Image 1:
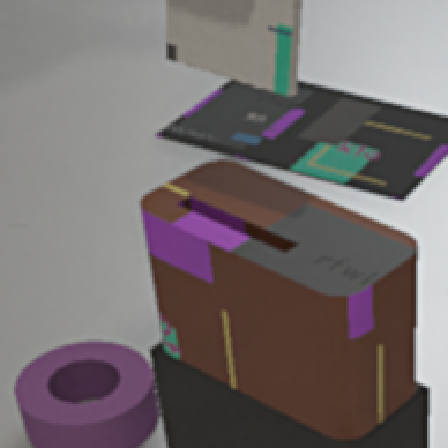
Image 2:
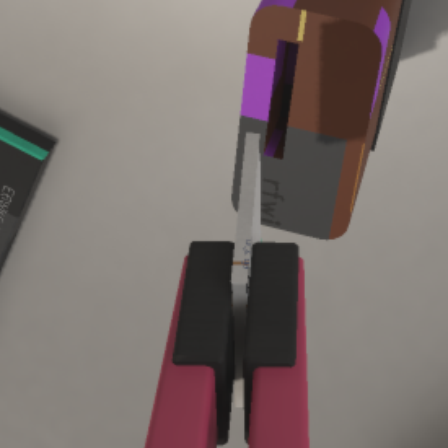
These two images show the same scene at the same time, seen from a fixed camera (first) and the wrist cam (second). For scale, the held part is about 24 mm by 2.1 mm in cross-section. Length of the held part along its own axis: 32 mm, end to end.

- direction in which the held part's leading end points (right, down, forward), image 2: [0.01, -0.56, 0.83]
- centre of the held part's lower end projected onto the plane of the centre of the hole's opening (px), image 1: [244, 219]
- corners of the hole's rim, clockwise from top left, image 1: [175, 204], [190, 195], [299, 244], [285, 253]
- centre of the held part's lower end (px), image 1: [230, 76]
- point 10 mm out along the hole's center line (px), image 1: [230, 170]
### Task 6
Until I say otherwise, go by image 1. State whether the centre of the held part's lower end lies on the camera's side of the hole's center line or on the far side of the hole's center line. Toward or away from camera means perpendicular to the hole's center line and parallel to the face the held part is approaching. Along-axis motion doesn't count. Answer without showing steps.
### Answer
far side
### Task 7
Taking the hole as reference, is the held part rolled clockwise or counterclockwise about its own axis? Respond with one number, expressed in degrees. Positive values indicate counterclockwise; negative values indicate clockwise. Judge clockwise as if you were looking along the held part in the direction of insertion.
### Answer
+6
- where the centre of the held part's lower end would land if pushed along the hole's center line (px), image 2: [290, 104]
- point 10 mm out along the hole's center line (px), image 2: [266, 134]
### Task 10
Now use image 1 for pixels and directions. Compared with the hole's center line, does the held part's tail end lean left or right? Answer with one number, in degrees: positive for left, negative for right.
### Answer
-8
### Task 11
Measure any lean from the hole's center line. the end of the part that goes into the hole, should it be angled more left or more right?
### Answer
right
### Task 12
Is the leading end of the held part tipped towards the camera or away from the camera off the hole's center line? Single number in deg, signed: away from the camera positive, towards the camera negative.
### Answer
-9
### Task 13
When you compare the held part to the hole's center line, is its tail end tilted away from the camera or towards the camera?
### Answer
away
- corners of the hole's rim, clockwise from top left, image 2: [278, 39], [299, 43], [282, 159], [263, 155]
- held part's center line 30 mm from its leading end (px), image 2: [241, 337]
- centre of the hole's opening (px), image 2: [280, 101]
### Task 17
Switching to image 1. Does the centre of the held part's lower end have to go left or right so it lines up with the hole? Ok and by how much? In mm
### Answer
left, 1.4 mm
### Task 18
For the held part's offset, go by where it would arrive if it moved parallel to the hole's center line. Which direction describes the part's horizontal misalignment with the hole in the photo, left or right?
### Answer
Right
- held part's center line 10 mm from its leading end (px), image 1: [232, 9]
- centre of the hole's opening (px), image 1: [236, 223]
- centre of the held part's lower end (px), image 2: [254, 193]
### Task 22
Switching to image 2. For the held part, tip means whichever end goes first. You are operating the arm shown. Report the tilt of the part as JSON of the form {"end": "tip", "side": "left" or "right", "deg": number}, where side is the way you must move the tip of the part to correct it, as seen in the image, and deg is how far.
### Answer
{"end": "tip", "side": "right", "deg": 11}
